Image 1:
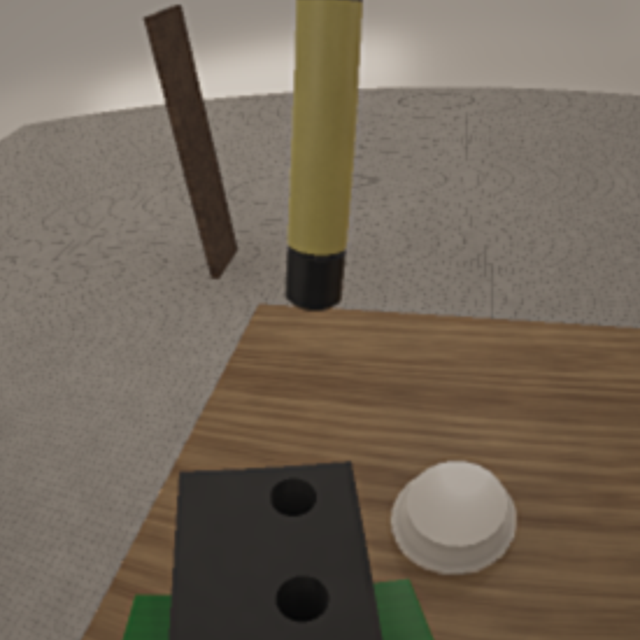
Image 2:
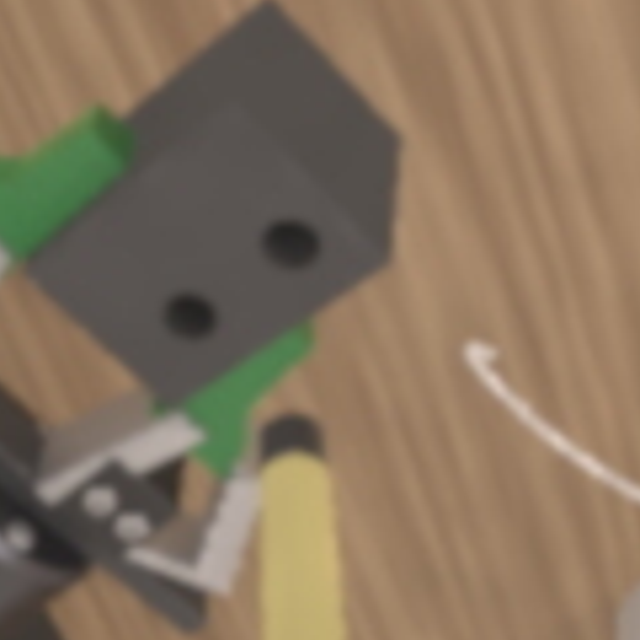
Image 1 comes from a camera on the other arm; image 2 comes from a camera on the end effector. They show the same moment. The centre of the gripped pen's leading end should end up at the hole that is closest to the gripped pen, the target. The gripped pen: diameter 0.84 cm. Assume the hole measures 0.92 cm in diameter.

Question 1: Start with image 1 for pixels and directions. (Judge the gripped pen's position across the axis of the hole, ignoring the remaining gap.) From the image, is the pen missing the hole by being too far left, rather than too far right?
No
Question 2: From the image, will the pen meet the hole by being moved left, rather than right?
Yes
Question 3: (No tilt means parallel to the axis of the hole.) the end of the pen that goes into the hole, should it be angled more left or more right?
right
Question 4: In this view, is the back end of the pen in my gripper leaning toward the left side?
No
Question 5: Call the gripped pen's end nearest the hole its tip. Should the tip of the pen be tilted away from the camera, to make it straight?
Yes
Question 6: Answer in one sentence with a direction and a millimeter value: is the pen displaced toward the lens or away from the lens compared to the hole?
It is displaced 4.1 mm away from the lens.
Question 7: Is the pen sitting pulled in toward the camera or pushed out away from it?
Pushed out away from the camera, 4.1 mm.
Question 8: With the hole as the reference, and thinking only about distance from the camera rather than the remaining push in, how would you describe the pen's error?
Further from the camera than the target
